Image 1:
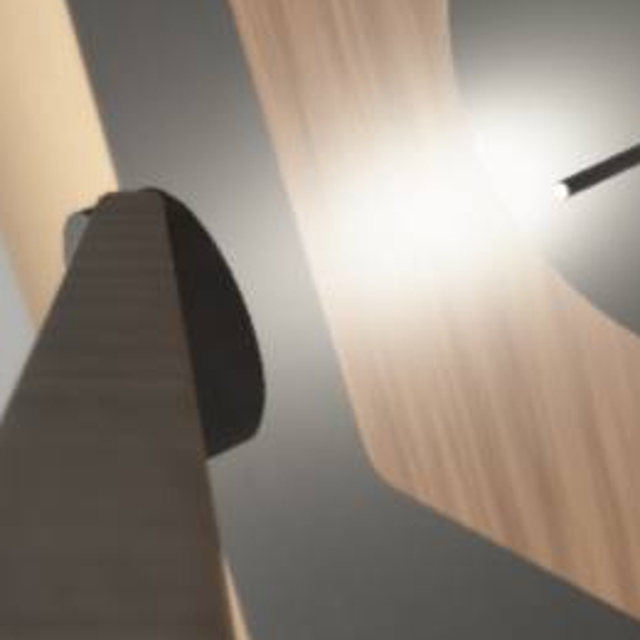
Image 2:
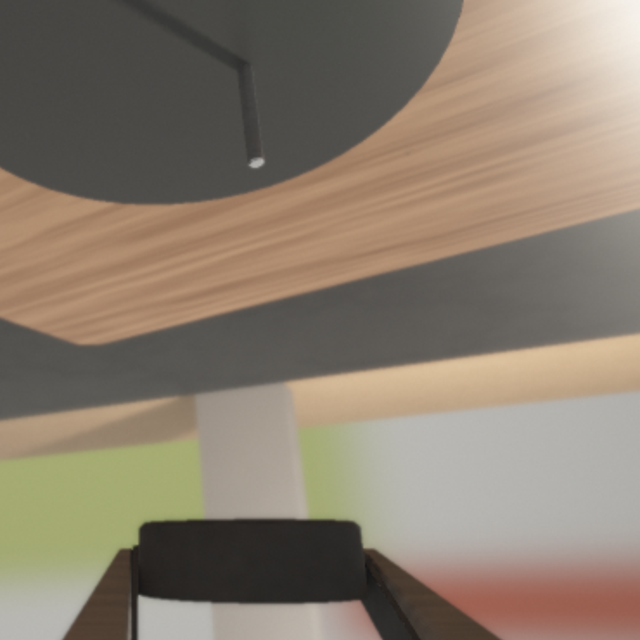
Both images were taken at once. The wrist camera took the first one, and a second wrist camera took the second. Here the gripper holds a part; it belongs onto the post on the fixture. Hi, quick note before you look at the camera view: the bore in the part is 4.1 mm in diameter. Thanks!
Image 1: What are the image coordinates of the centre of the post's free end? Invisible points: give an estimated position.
(560, 190)

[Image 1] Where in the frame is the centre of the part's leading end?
(195, 313)

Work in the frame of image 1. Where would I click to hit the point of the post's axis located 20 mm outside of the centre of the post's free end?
(459, 238)

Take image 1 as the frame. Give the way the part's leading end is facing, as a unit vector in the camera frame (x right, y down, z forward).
[0.87, -0.34, 0.36]

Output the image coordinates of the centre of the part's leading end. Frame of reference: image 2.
(246, 522)

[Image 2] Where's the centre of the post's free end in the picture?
(256, 164)

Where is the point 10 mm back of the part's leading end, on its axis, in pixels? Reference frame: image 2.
(250, 591)

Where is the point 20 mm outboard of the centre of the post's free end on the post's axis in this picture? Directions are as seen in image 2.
(267, 262)

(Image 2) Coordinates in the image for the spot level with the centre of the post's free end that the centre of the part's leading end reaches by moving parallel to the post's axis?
(212, 168)

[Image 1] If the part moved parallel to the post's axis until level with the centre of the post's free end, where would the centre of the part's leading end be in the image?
(569, 146)

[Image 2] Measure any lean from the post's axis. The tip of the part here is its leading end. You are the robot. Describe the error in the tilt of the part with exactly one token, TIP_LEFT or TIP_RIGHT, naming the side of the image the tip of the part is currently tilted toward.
TIP_RIGHT

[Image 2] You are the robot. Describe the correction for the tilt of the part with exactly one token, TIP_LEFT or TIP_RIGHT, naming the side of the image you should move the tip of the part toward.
TIP_LEFT

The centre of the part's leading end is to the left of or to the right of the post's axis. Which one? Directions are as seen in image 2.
Left

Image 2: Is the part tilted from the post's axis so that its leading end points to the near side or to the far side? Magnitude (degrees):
Far side, 1°
